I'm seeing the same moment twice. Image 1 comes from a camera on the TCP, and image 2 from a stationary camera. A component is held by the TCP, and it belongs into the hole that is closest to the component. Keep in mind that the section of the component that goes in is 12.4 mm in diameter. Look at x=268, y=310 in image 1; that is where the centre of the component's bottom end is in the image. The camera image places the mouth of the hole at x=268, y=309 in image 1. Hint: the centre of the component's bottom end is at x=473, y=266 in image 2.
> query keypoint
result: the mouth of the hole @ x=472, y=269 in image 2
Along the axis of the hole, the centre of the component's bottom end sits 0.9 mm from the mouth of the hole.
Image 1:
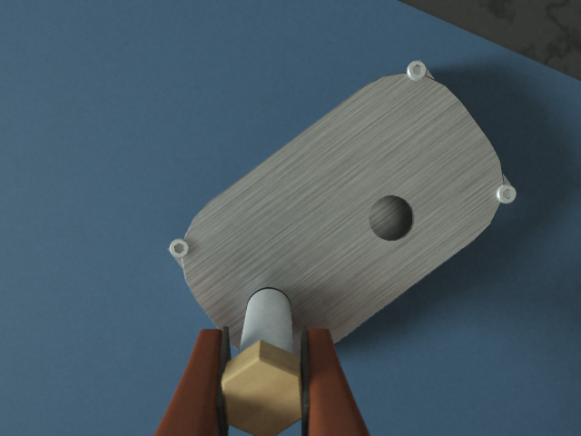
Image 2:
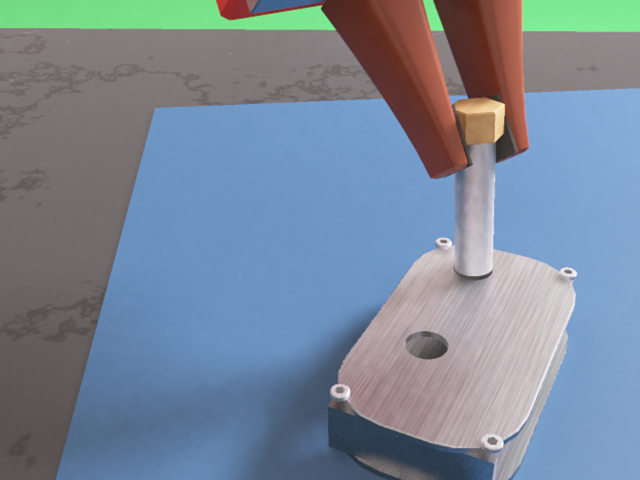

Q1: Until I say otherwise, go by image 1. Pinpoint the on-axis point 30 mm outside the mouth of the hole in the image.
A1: x=266, y=334

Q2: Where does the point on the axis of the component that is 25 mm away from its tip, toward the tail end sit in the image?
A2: x=266, y=342

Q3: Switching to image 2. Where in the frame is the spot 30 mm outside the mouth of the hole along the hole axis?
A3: x=480, y=190

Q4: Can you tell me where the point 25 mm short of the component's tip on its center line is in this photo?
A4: x=474, y=197

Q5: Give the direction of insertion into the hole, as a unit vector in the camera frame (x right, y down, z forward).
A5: [0.02, 0.84, 0.54]

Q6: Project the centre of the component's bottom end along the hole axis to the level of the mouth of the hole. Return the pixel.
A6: x=472, y=269

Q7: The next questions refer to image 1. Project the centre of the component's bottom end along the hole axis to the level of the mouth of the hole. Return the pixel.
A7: x=269, y=309

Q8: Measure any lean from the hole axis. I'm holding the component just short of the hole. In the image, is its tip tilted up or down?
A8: Up

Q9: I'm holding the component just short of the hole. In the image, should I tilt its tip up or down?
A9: Down

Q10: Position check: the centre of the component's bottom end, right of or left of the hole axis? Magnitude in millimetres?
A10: 0.0 mm

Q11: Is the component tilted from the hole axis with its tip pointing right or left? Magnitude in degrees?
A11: 0°
